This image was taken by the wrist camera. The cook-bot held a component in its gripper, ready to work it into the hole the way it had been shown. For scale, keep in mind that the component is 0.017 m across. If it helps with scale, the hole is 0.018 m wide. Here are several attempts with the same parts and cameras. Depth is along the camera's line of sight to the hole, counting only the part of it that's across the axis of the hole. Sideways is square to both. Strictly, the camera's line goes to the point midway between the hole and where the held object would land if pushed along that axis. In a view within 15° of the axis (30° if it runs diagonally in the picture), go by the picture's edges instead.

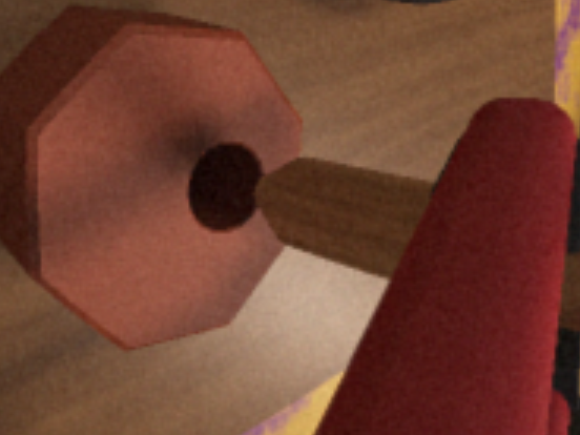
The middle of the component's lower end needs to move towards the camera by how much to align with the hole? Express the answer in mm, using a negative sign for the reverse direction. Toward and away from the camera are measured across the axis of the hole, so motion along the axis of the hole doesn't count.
3.0

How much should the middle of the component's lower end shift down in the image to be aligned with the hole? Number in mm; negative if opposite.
2.8

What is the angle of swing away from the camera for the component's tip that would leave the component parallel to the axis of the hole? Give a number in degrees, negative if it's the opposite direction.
-4.1

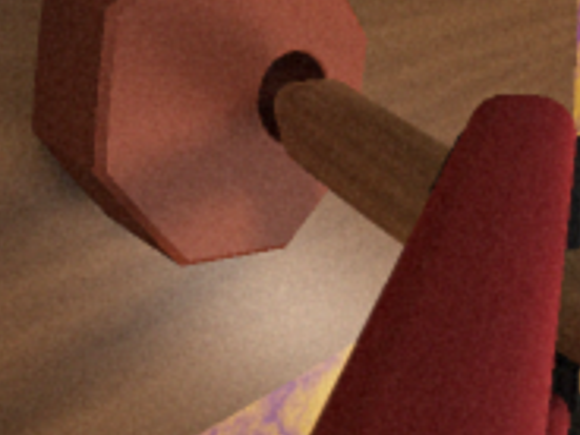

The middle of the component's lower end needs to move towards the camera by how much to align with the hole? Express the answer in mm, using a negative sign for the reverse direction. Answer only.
-2.0

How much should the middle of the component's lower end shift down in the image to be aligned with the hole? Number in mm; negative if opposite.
-0.9

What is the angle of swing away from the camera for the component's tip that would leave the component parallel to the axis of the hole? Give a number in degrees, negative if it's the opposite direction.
-3.3

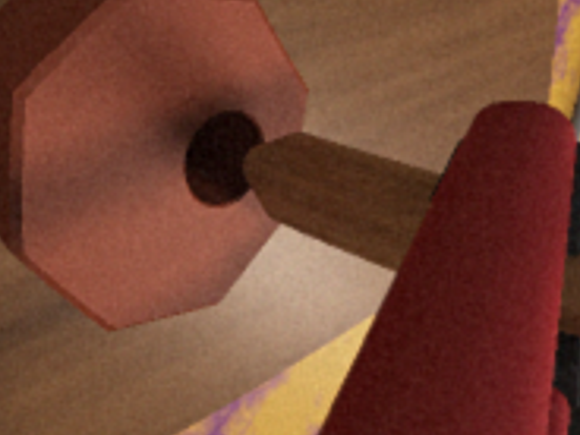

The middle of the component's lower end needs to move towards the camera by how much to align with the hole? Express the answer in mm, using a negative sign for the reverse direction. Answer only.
6.4

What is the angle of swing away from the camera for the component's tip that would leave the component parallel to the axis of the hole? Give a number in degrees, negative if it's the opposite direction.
-2.8

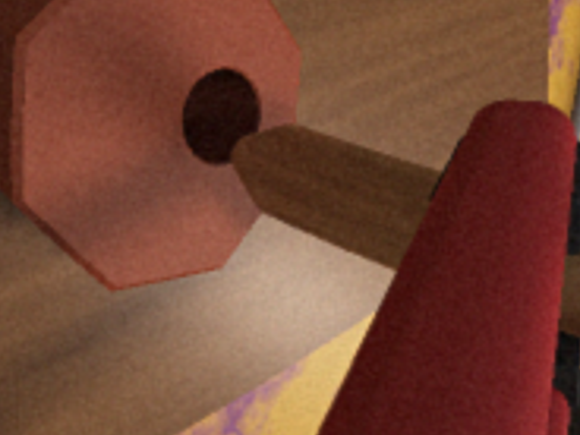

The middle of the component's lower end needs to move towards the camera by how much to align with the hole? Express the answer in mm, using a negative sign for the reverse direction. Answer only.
3.4

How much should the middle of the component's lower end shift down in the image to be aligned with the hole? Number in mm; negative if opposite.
-5.1

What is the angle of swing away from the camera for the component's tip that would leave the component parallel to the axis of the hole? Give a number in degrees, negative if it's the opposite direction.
3.9

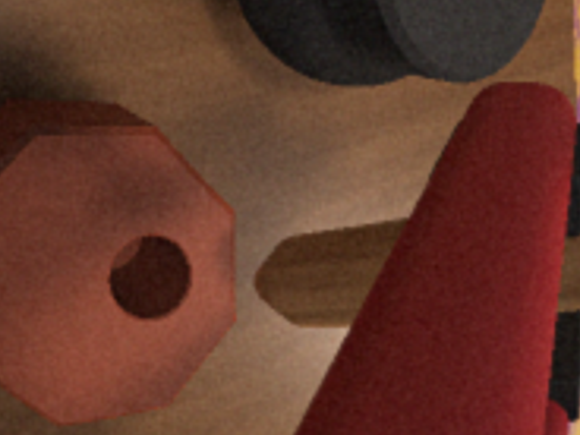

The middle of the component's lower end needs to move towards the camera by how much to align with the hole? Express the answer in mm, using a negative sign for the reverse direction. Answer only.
9.6

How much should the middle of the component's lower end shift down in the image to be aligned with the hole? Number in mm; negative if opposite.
14.6

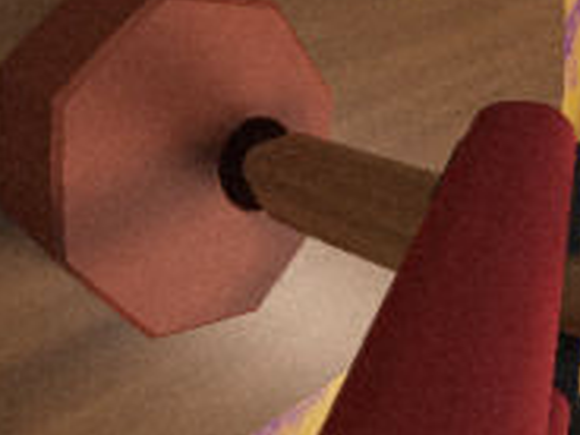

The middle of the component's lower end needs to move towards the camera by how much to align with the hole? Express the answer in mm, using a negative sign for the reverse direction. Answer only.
0.0

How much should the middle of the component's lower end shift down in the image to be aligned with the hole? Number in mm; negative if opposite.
0.0

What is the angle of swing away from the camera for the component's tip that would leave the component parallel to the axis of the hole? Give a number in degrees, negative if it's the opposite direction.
0.0

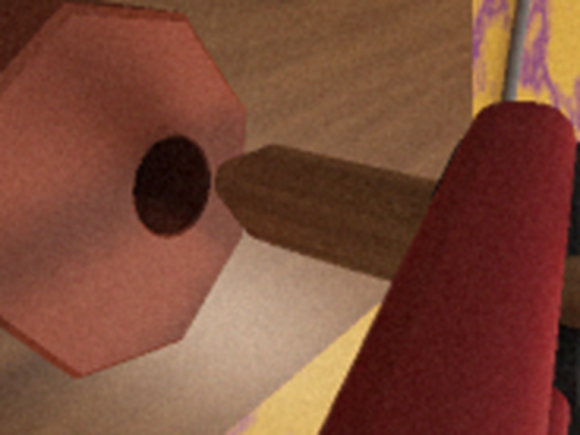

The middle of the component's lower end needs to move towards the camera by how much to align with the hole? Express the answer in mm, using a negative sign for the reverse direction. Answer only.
6.5

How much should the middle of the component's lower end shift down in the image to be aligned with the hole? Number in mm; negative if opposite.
4.5

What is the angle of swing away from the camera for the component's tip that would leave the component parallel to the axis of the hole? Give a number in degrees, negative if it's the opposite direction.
0.0

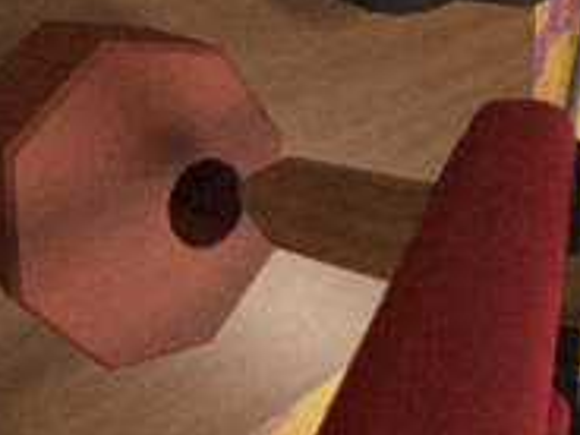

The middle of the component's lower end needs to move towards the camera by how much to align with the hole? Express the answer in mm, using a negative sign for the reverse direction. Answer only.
1.2

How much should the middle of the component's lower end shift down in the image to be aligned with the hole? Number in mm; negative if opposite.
6.0
